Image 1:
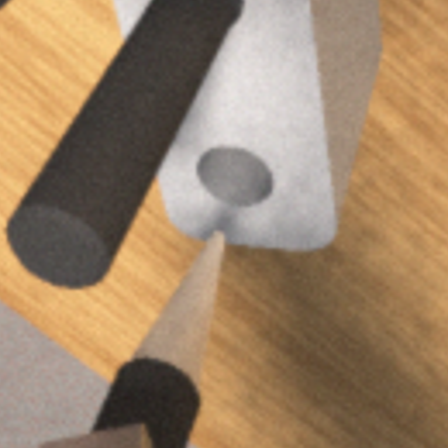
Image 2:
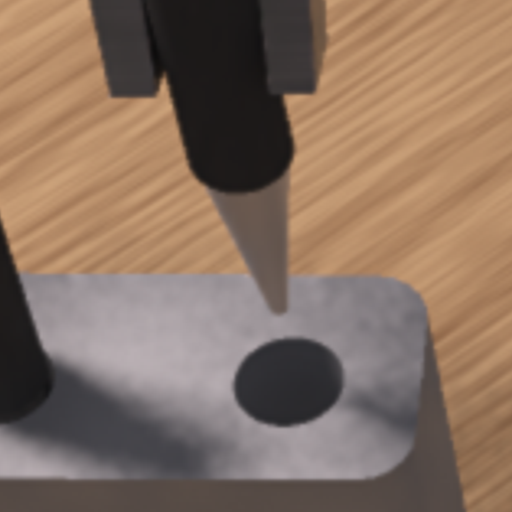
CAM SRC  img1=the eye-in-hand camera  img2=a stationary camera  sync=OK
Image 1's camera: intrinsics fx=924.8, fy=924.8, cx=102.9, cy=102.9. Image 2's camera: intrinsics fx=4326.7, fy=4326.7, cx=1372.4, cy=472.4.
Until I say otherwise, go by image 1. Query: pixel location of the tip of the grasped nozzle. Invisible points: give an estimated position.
[218, 236]

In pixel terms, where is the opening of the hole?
[234, 176]

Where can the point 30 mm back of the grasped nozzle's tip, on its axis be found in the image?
[164, 373]

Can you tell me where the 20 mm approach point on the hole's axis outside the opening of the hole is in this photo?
[204, 252]

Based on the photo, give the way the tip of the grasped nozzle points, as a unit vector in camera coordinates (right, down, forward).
[0.36, -0.58, 0.73]

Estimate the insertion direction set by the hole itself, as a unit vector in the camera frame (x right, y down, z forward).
[0.36, -0.58, 0.73]

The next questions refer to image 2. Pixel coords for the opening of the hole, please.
[289, 381]

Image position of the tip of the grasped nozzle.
[278, 308]

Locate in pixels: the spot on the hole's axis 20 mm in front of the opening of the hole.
[267, 292]

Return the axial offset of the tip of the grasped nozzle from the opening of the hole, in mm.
15.2 mm

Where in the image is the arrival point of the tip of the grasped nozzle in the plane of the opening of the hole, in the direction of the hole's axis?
[295, 375]

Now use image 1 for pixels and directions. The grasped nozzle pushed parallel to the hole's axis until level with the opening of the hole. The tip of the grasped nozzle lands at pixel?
[240, 180]
